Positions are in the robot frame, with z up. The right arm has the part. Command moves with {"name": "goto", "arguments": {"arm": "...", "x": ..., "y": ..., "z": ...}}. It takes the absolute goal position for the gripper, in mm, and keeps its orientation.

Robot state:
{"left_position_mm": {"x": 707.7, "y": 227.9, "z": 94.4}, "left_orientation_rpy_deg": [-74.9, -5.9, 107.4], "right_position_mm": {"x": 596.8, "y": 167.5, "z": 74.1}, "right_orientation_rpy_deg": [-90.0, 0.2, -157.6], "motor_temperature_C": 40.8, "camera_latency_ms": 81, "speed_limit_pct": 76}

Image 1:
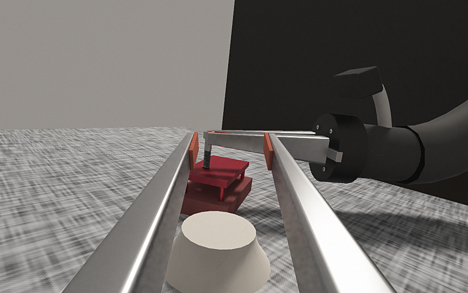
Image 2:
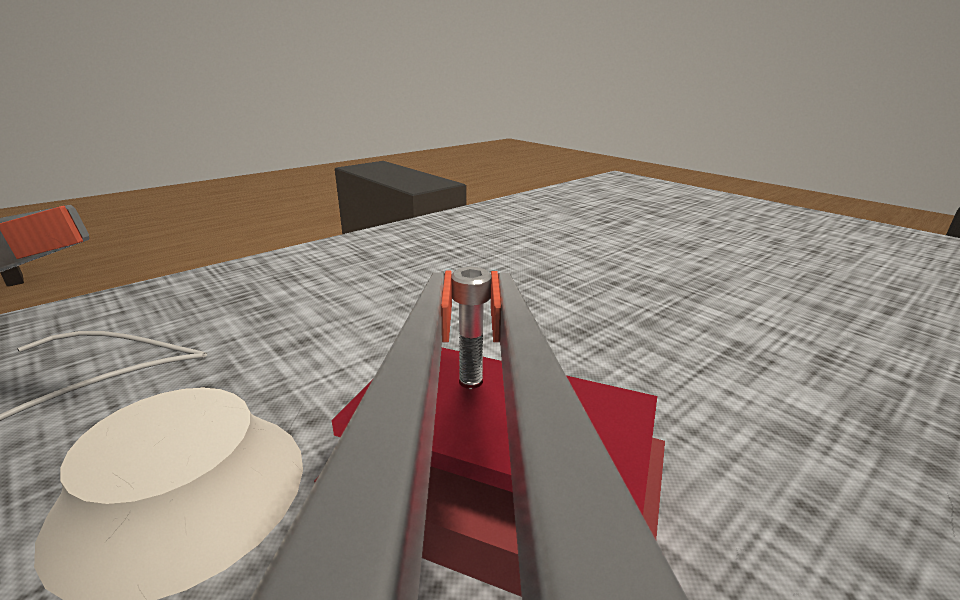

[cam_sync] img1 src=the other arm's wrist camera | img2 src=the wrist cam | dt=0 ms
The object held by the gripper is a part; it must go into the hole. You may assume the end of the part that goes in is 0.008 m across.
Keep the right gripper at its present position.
{"name": "goto", "arguments": {"arm": "right", "x": 596.8, "y": 167.5, "z": 74.1}}
